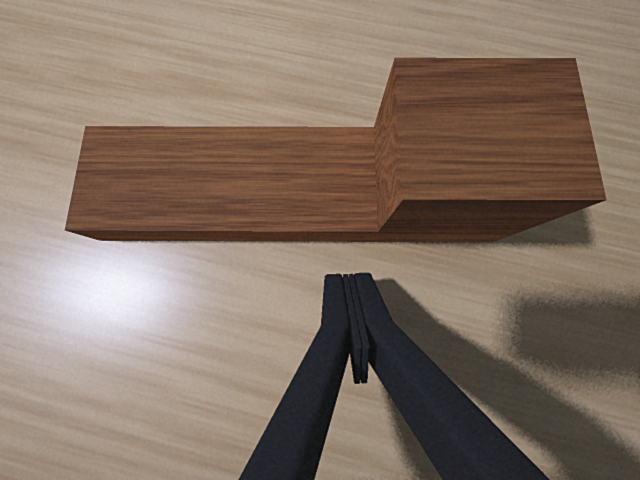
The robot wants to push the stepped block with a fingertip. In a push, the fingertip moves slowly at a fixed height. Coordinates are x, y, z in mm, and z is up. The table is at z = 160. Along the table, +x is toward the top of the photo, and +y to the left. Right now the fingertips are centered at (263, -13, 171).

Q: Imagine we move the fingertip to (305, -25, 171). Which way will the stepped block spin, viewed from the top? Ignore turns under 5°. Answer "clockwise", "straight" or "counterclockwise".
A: counterclockwise

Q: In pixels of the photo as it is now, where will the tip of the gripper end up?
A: (375, 181)

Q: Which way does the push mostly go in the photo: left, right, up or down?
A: up
